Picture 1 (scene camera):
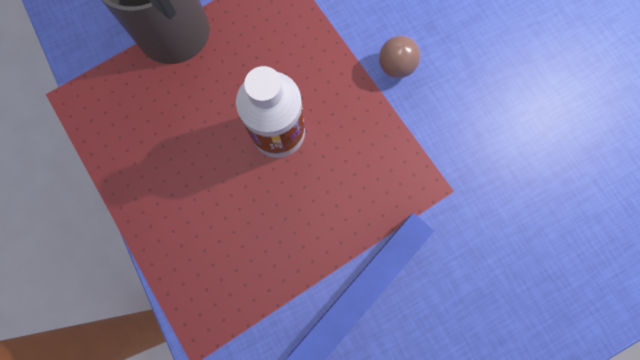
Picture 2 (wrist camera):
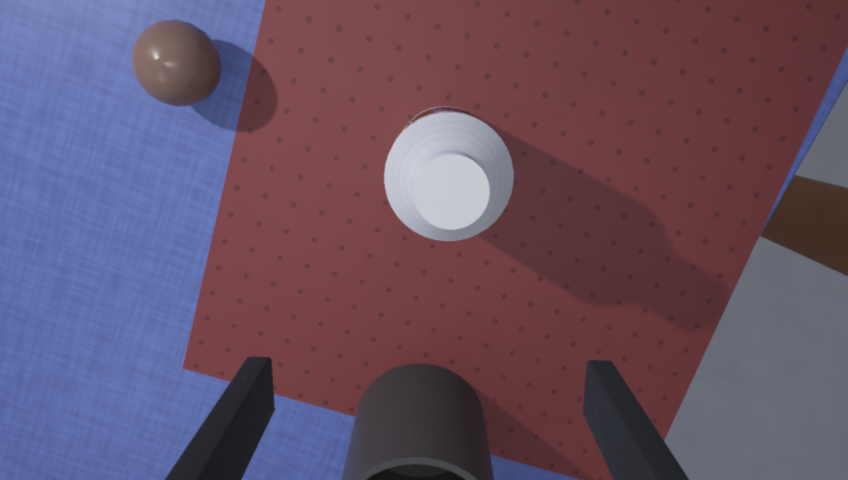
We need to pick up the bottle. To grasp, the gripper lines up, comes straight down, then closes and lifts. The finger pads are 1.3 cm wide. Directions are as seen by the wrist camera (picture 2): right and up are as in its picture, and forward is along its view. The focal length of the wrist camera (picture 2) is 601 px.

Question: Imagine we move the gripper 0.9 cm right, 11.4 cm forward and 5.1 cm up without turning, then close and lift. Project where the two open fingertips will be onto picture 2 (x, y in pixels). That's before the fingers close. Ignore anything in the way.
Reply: (366, 191) and (530, 192)

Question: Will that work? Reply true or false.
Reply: true

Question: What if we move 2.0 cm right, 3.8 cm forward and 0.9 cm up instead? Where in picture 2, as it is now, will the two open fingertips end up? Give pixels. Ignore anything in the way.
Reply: (380, 319) and (619, 322)

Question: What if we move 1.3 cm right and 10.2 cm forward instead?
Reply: (374, 319) and (546, 321)

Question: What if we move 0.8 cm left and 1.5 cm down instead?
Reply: (236, 453) and (544, 456)
